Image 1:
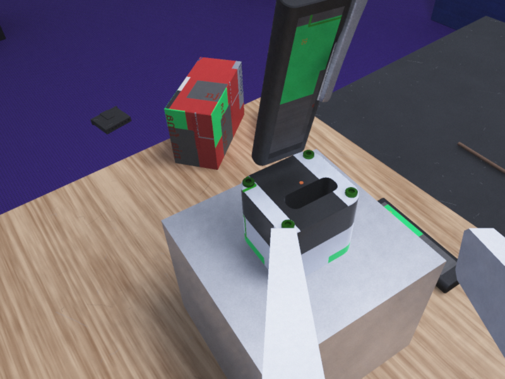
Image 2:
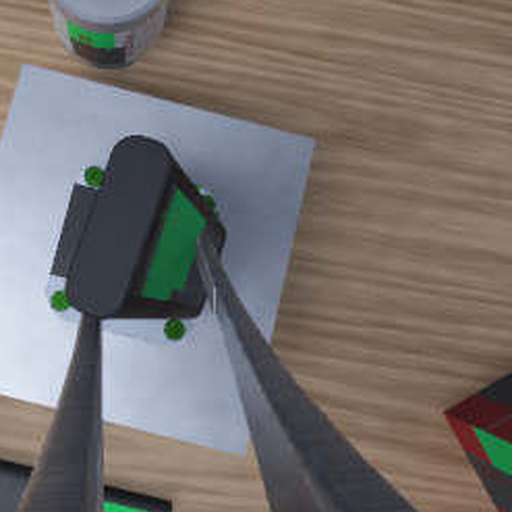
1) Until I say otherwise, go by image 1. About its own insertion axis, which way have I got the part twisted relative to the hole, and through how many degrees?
Clockwise, through 5 degrees.
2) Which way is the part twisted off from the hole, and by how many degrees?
Clockwise, 5°
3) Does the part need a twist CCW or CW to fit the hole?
It needs a 5° twist CCW.
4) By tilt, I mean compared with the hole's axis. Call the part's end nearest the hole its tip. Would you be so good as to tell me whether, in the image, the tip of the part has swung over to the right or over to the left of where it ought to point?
It has swung 9° over to the left.
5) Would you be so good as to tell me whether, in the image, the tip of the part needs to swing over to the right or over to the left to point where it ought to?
It needs to swing 9° over to the right.
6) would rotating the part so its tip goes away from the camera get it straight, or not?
no
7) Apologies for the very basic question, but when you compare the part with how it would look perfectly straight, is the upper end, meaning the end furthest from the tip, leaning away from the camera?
No
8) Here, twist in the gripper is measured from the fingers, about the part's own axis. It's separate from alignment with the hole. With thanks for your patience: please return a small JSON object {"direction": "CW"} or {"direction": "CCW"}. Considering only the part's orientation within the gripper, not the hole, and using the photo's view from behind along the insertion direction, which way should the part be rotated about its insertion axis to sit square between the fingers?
{"direction": "CCW"}
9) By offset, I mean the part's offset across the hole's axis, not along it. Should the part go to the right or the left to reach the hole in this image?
The right
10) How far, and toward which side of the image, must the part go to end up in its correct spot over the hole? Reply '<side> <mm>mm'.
right 17mm
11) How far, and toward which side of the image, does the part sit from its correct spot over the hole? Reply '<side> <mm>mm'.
left 17mm
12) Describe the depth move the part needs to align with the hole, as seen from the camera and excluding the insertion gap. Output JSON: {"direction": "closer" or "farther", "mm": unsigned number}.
{"direction": "closer", "mm": 17}
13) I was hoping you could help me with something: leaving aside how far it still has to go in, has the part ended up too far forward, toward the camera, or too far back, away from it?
back
